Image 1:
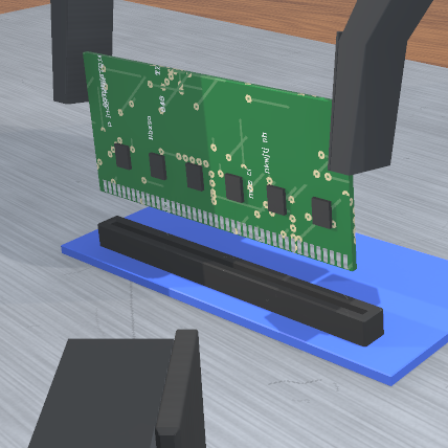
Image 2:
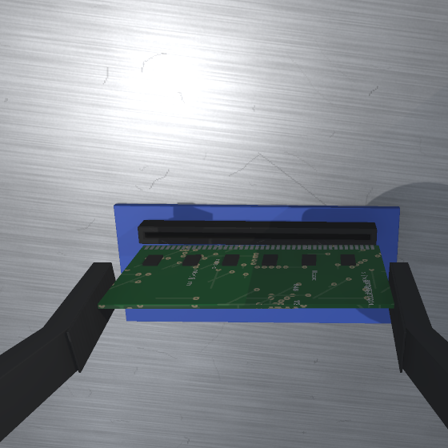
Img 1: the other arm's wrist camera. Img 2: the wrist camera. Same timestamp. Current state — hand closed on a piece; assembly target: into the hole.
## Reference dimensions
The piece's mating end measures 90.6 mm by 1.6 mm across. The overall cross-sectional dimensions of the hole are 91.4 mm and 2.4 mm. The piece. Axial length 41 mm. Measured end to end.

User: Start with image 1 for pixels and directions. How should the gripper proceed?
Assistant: Move the piece 1.8 mm right and 1.8 mm to the near side. Then slide it straight in.
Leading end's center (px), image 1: (215, 226)
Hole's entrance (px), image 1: (225, 261)
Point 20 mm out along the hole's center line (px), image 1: (219, 190)
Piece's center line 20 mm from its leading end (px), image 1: (209, 154)
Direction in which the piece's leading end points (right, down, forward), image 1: [0.05, 0.94, 0.32]
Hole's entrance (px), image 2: (257, 236)
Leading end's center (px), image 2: (261, 246)
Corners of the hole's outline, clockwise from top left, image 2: (147, 232), (366, 235), (366, 240), (148, 238)
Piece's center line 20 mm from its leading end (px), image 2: (254, 272)
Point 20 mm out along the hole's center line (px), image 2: (250, 260)
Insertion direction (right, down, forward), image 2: [0.00, -0.27, 0.96]
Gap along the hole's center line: 9.3 mm
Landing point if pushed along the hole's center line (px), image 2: (263, 236)
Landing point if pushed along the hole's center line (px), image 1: (218, 258)
